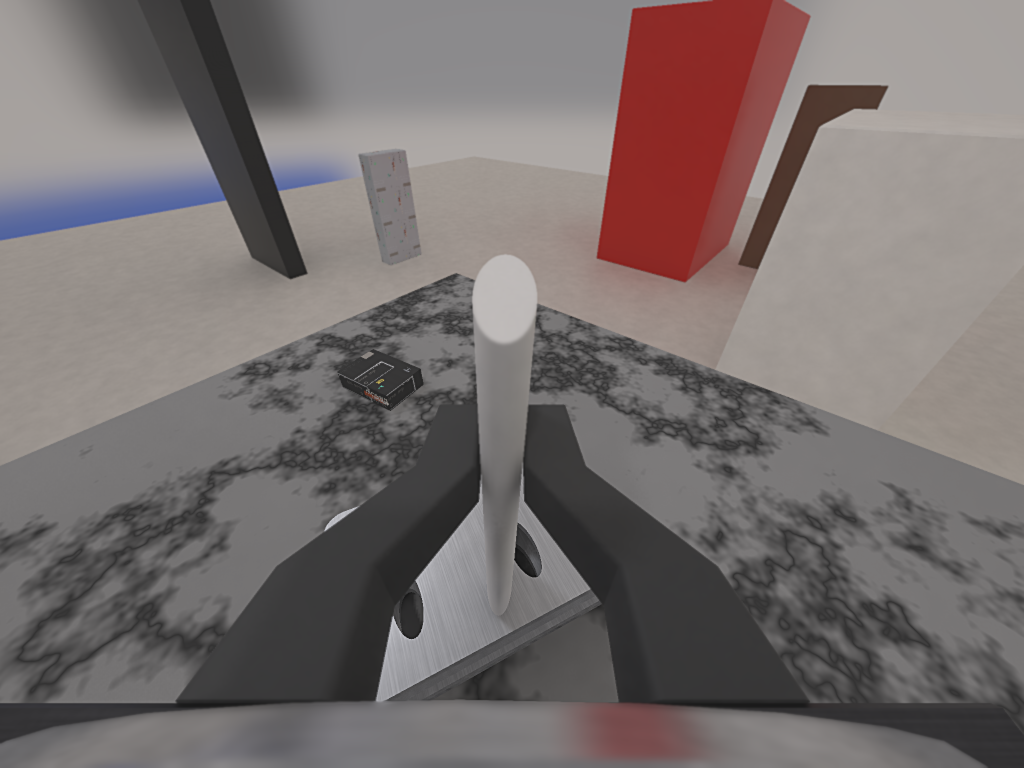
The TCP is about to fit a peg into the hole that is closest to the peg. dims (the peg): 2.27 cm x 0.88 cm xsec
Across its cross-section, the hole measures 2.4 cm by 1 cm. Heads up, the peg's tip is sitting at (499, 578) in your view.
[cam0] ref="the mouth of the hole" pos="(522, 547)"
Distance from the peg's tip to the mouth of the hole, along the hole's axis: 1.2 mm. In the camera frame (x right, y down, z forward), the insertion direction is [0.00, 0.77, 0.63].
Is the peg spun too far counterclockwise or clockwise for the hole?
Clockwise

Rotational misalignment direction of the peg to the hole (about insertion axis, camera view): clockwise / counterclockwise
clockwise

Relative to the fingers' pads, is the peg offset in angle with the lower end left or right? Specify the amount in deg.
left, 2°

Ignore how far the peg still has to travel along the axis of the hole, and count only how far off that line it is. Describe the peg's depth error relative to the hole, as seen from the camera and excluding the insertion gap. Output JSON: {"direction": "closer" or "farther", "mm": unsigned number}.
{"direction": "closer", "mm": 11.9}

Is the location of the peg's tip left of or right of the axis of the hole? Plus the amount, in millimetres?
left, 8.3 mm

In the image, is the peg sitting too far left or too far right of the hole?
Left

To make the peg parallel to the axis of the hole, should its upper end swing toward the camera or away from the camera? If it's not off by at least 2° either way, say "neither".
away

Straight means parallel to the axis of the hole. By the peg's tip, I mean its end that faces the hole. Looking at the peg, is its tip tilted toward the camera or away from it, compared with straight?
away

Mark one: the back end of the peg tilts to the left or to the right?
right

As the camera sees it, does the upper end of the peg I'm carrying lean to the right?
Yes

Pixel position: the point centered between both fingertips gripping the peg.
(502, 424)

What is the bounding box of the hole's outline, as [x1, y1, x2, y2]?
[504, 520, 541, 577]

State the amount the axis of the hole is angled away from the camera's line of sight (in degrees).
27°

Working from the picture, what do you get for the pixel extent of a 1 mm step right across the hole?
2.7

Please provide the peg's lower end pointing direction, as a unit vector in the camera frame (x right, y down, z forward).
[-0.03, 0.71, 0.70]

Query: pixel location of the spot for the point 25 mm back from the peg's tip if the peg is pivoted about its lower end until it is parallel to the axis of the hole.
(497, 542)

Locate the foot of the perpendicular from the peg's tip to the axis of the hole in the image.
(522, 545)
